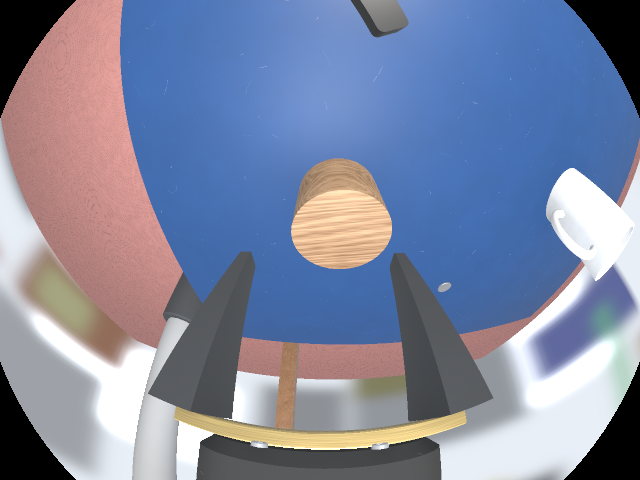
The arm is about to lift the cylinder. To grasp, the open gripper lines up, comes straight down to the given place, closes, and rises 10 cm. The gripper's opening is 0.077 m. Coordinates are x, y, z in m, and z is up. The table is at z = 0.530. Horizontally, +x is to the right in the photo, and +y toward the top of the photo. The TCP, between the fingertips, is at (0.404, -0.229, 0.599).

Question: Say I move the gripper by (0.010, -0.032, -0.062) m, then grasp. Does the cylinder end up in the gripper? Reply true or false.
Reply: false

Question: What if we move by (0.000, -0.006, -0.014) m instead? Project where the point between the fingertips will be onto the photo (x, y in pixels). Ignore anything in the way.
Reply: (322, 250)

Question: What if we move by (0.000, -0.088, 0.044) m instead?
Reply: (320, 378)

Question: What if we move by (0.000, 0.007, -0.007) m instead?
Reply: (322, 240)

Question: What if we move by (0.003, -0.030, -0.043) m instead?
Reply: (326, 246)

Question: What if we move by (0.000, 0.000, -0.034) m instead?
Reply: (322, 221)

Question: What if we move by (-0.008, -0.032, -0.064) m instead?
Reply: (313, 231)

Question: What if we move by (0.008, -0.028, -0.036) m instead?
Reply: (333, 250)

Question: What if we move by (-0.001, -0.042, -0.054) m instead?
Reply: (321, 248)
